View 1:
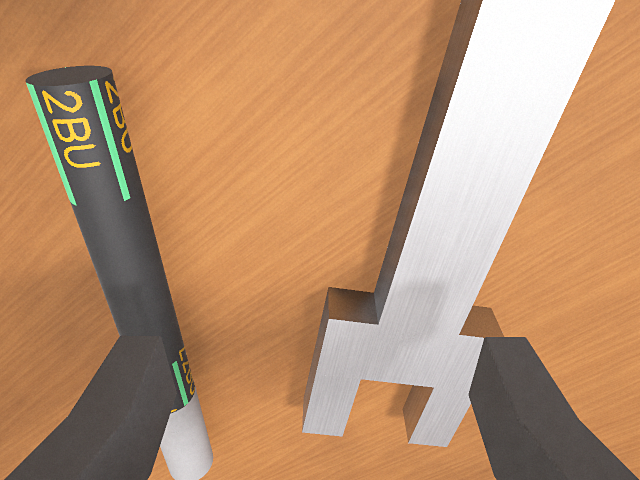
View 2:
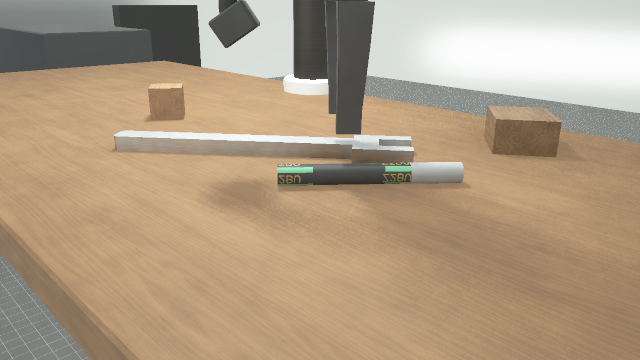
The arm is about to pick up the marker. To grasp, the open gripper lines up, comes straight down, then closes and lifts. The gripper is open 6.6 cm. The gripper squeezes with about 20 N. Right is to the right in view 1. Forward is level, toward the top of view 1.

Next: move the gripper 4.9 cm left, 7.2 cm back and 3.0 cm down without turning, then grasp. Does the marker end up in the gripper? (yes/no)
yes

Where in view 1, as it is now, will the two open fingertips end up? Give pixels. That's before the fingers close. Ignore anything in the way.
[93, 435] and [276, 436]
